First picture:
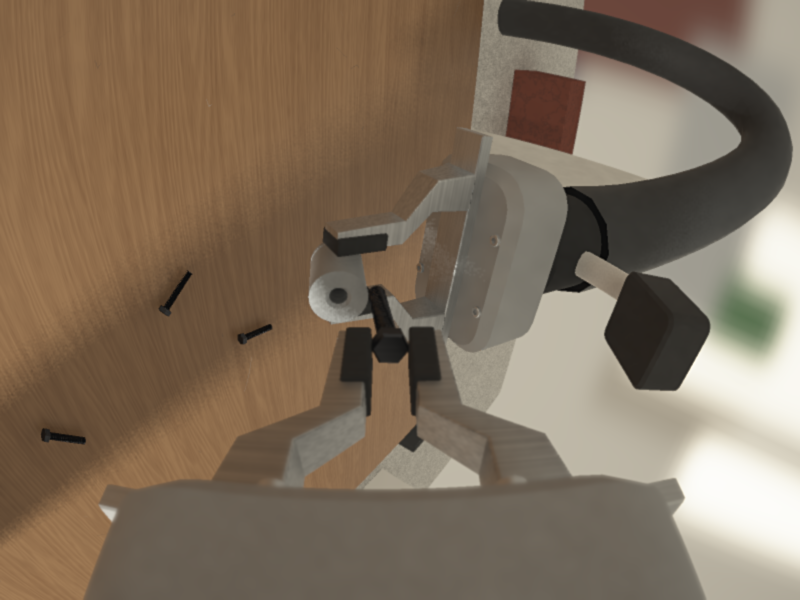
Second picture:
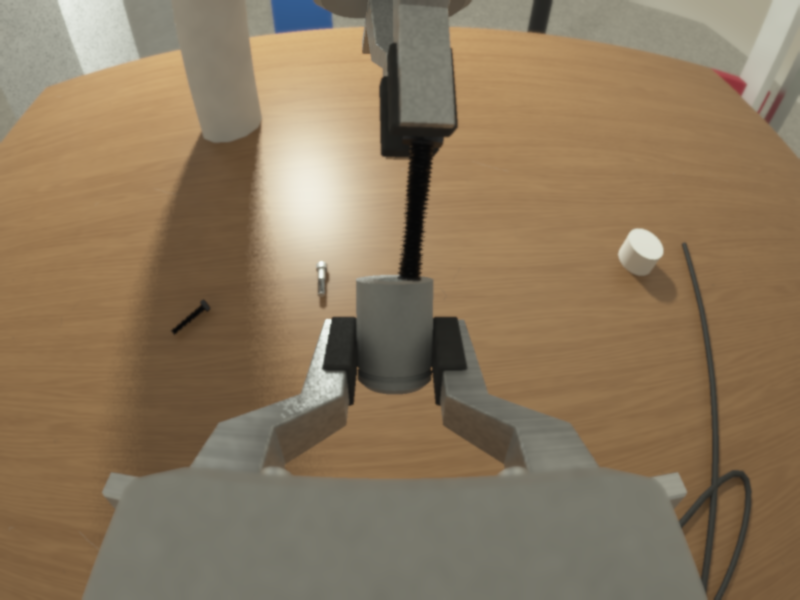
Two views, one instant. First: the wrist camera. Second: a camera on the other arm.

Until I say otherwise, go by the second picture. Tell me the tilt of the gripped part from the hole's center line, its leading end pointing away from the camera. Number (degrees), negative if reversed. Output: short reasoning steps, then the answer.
If it were straight, the gripped part would be seen about 83° from end-on
It's seen about 84° from end-on
Its rear end leans 84 - 83 = 1° farther from the camera, so its leading end points closer to the camera
Answer: -1

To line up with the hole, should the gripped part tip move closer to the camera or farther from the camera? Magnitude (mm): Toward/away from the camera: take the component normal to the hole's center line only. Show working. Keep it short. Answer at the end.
The second picture: leading end at (409, 279), hole at (394, 279)
The first picture: leading end at (376, 293), hole at (338, 297)
Let g be the gap along the axis, d the offset away from the second picture's camera, and s the offset to the right in the second picture
s ≈ 3.6 mm
In the second picture it looks -0.1 mm out along the axis: 0.99 g + 0.12 d = -0.1
In the first picture it looks 13.0 mm across the axis (right is positive): -0.99 d + 0.14 s = 13.0
Solving: g = 1.4 mm, d = -12.6 mm
Answer: 12.6 mm farther
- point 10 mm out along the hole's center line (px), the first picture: (339, 313)
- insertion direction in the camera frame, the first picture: [-0.14, -0.51, 0.85]
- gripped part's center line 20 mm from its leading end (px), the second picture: (417, 194)
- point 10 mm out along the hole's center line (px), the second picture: (394, 241)
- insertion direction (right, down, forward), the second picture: [0.00, 0.99, 0.16]
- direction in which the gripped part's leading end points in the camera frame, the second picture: [-0.09, 0.98, 0.15]
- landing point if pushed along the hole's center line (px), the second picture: (409, 285)
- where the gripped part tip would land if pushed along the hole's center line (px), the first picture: (376, 290)

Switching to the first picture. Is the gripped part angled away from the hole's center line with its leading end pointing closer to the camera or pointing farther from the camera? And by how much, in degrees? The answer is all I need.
5 degrees farther

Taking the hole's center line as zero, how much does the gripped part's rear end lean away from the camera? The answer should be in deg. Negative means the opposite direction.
-5
